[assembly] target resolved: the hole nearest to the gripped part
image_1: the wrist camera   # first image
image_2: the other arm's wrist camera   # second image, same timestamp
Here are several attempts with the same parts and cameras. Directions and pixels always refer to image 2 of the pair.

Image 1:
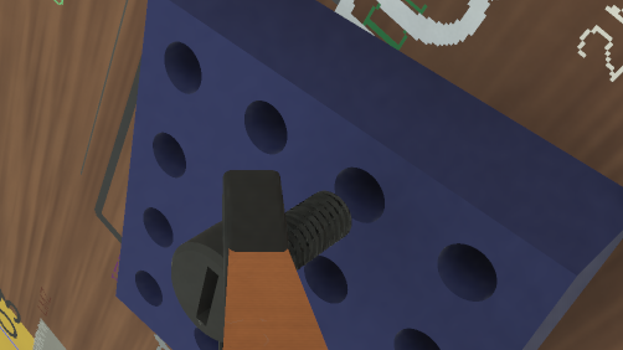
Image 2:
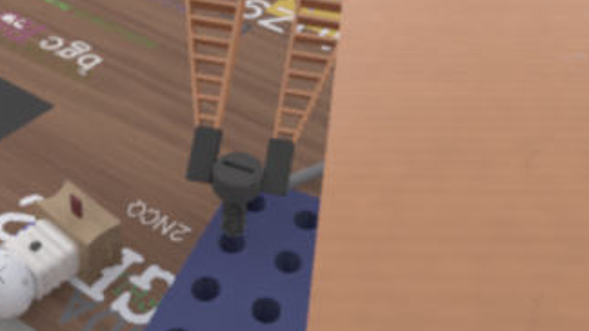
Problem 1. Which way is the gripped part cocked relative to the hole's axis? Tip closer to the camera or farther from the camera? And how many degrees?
0°

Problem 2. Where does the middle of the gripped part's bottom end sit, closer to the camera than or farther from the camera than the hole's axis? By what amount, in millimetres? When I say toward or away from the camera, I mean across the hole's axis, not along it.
0.0 mm

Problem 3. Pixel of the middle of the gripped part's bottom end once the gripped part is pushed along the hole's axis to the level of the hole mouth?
[231, 242]

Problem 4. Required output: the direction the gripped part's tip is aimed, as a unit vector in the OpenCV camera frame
[-0.12, 0.85, 0.51]

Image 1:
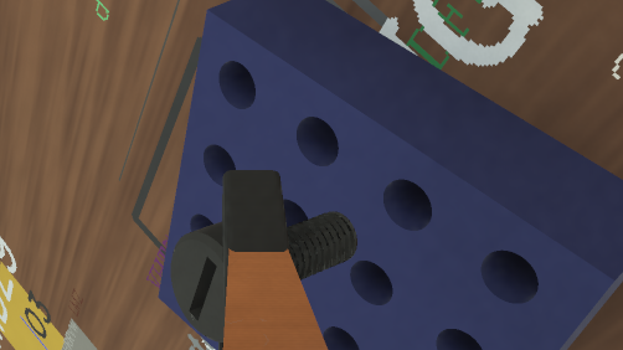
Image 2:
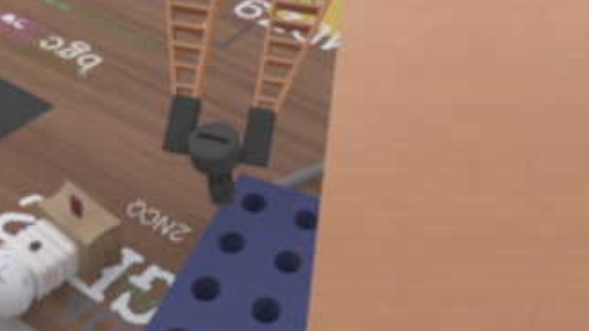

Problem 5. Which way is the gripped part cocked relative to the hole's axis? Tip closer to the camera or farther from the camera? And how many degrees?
5° farther

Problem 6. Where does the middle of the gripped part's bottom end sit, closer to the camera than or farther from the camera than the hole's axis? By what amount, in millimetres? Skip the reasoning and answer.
0.8 mm farther

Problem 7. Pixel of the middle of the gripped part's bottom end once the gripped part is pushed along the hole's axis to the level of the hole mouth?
[219, 240]

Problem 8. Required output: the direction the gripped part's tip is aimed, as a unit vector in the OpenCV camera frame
[0.02, 0.81, 0.59]

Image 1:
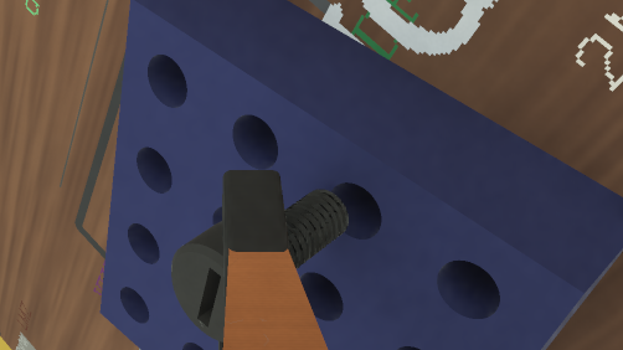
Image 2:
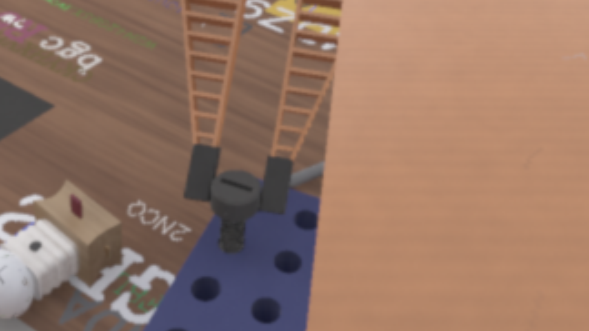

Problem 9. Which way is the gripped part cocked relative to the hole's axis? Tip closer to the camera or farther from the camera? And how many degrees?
0°

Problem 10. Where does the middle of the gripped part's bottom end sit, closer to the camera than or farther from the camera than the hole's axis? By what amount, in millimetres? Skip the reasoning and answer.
3.9 mm closer

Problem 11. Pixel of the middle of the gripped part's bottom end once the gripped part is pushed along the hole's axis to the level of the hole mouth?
[230, 250]

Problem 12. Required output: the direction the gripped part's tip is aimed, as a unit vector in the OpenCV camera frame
[-0.12, 0.85, 0.51]

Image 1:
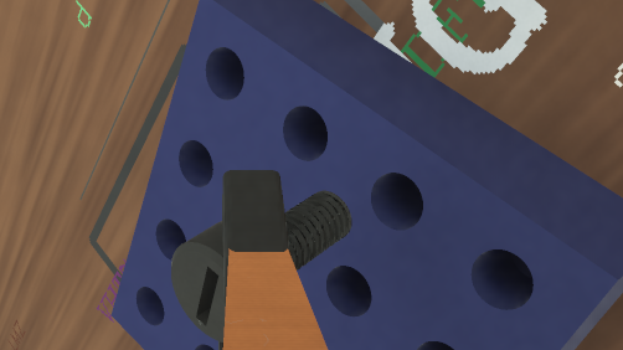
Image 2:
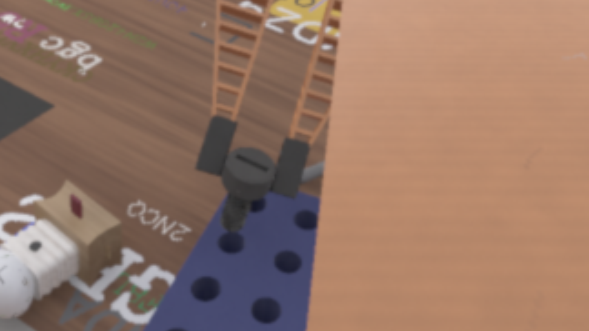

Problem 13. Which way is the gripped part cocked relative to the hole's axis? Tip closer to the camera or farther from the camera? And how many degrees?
1° farther

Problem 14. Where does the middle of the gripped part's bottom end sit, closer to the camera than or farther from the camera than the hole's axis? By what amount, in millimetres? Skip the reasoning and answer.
4.1 mm closer

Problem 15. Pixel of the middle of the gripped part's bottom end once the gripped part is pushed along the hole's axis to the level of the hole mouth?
[229, 250]

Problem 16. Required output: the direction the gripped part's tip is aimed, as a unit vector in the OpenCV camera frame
[-0.29, 0.81, 0.50]
